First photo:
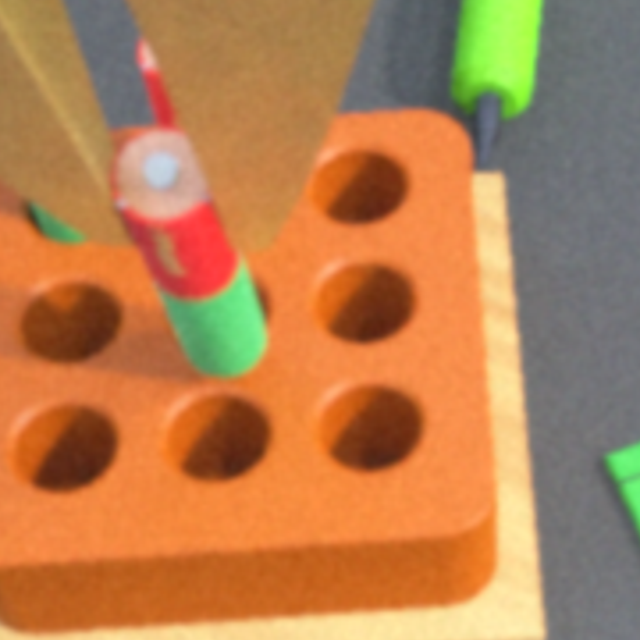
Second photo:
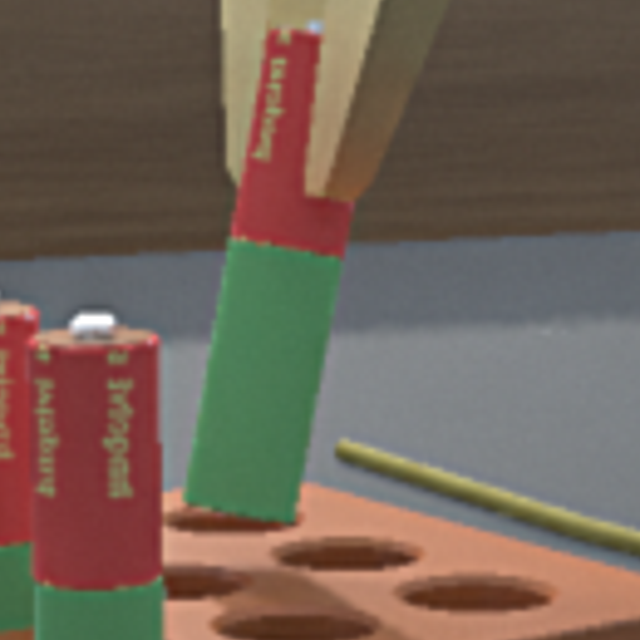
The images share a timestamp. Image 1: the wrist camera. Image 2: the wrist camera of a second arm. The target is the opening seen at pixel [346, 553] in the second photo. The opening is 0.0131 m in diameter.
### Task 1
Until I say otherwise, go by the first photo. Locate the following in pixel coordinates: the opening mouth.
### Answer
[216, 434]

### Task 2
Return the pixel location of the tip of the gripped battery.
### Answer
[224, 339]

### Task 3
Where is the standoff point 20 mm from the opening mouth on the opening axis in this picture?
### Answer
[187, 340]

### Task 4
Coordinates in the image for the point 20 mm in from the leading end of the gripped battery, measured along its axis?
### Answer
[199, 273]

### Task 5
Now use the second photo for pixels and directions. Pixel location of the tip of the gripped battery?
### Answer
[237, 514]

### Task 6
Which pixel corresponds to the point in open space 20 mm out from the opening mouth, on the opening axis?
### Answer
[345, 340]

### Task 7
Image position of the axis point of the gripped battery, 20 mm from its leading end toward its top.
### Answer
[277, 298]

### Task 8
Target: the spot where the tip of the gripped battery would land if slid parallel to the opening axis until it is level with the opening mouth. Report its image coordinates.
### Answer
[238, 566]

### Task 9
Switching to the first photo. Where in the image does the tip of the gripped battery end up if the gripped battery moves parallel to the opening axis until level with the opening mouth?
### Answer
[230, 361]

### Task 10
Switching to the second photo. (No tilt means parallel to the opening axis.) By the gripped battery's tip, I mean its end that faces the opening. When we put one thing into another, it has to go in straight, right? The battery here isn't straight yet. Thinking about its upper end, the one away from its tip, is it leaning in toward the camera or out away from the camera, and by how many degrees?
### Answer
Out away from the camera, 9 degrees.

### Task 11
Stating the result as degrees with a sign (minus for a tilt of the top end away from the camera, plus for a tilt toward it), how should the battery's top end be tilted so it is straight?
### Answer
+9°

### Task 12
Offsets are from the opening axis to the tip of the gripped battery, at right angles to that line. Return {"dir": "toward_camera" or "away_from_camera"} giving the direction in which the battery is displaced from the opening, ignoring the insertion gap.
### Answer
{"dir": "toward_camera"}

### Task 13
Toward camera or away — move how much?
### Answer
4.7 mm away from the camera.

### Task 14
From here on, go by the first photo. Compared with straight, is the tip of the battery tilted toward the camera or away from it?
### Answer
The tip is tilted 14° away from the camera.

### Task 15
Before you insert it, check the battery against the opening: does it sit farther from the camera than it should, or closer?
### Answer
Farther

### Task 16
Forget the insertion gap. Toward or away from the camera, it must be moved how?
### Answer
Toward the camera
